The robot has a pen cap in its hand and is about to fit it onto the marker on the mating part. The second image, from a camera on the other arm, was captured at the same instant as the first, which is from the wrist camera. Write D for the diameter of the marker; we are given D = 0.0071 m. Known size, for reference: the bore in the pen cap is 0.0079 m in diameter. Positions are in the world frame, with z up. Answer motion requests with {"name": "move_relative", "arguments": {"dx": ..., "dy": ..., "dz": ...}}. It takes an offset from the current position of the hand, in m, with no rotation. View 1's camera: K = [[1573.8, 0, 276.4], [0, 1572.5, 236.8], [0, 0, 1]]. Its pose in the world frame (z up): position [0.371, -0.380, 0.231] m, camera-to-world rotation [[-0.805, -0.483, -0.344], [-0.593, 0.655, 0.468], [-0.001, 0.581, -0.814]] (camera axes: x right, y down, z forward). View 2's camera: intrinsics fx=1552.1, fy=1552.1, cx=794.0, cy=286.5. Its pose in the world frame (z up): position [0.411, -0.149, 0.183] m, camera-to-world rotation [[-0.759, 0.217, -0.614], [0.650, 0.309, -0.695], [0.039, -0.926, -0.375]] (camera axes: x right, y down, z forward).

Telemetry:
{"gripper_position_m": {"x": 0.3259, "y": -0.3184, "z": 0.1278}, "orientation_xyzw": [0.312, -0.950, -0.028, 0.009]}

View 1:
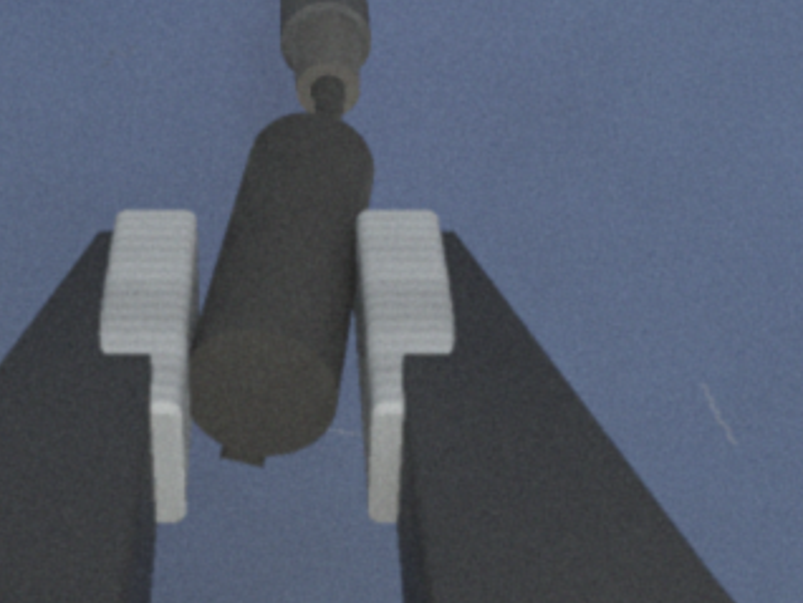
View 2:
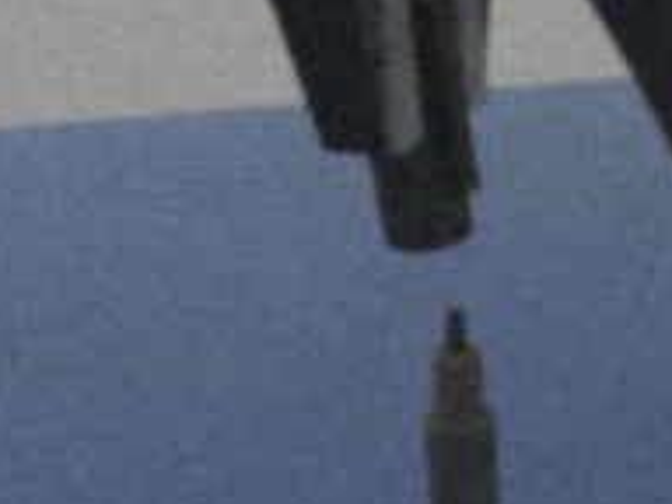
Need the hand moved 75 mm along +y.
{"name": "move_relative", "arguments": {"dx": 0.0000, "dy": 0.0750, "dz": 0.0000}}
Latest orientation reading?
[0.312, -0.950, -0.028, 0.009]
